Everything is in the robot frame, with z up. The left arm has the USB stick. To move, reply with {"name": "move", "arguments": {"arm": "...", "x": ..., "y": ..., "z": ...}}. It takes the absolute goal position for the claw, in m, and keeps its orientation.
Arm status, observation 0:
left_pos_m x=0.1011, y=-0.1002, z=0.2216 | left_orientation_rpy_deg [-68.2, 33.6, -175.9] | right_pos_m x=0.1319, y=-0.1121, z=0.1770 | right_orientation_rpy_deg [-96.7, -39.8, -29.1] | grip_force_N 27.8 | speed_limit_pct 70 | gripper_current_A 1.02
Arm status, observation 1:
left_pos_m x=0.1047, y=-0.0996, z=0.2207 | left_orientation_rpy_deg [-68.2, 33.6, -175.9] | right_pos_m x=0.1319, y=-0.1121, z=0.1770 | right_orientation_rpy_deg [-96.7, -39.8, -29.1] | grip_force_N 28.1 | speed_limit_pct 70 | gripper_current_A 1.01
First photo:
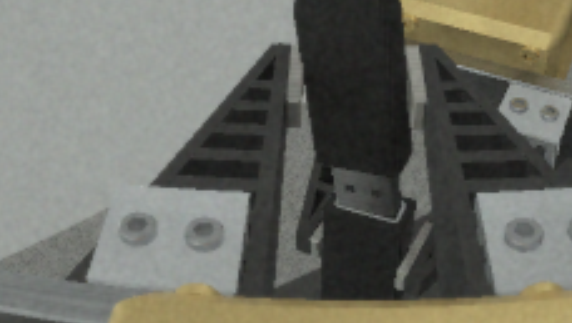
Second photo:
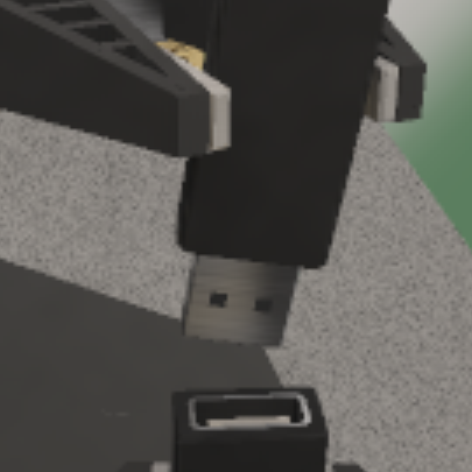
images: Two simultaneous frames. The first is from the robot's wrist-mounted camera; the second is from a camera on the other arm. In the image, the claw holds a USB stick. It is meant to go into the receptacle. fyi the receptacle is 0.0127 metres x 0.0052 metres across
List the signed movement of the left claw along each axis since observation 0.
x=0.0036, y=0.0006, z=-0.0009

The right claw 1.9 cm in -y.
{"name": "move", "arguments": {"arm": "right", "x": 0.1319, "y": -0.1311, "z": 0.1770}}
